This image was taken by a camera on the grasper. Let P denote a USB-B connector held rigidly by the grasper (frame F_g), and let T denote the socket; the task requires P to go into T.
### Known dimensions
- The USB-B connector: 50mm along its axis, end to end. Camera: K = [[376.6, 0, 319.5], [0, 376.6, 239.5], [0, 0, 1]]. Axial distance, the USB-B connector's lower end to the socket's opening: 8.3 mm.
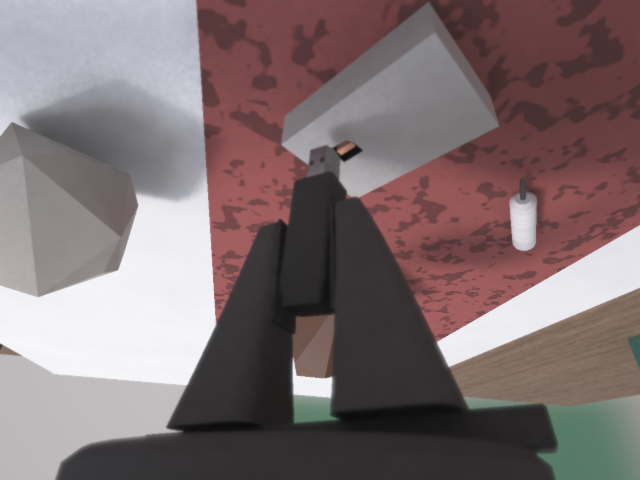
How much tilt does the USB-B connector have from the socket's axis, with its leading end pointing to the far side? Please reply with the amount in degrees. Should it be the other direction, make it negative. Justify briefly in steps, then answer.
Leading end at [323, 154]
30 mm back along its center line: [315, 239]
If it were straight, that would be at [319, 237]
The difference has a component of 2.8 px to the far side
At about 1.96 px/mm, that's 2.8 / 1.96 = 1.4 mm
Its tail end leans asin(1.4 / 30) = 3° that way, so its leading end points to the near side
=> -3
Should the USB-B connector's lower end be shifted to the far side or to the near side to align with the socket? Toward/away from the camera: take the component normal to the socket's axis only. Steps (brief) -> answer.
Leading end at [323, 154], socket at [346, 150]
Gap along the axis ≈ 8.3 mm
Pushed straight in, it lands at [324, 135]
Its miss has a component of 14.8 px to the near side
Scale that way ≈ 2.27 px/mm
Offset = 14.8 / 2.27 = 6.5 mm
=> far side
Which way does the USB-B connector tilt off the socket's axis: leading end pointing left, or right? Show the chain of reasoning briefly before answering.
Leading end at [323, 154]
30 mm back along its center line: [315, 239]
If it were straight, that would be at [319, 237]
The difference has a component of 4.4 px left
At about 3.73 px/mm, that's 4.4 / 3.73 = 1.2 mm
Its tail end leans asin(1.2 / 30) = 2° that way, so its leading end points right
=> right
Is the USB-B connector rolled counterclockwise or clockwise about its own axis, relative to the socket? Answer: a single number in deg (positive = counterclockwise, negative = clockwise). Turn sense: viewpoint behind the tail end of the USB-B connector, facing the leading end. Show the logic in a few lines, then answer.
Across its leading end, its midline runs from [312, 157] to [335, 150]
Matched to the socket, that would run from [314, 159] to [333, 148]
So it's rolled about 16° clockwise
=> -16
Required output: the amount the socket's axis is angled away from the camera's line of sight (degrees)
45°
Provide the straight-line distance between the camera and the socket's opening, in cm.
12.9 cm
